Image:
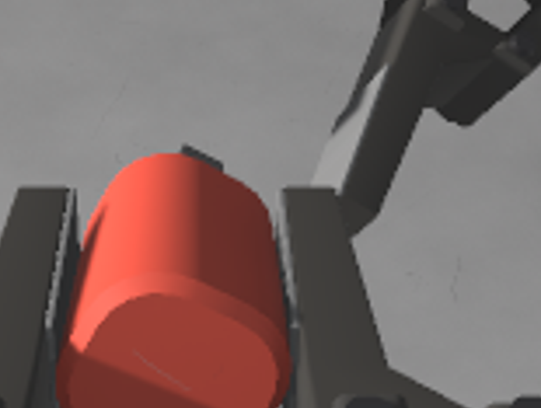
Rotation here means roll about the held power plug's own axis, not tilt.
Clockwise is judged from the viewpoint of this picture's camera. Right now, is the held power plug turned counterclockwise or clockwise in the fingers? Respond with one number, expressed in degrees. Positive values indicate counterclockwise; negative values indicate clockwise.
-29

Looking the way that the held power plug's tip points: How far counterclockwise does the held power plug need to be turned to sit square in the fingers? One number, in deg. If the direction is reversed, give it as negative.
29

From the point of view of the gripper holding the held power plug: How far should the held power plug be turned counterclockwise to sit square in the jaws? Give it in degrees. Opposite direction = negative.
29

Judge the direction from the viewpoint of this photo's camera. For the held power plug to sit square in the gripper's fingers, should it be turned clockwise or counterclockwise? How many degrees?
counterclockwise, 29°
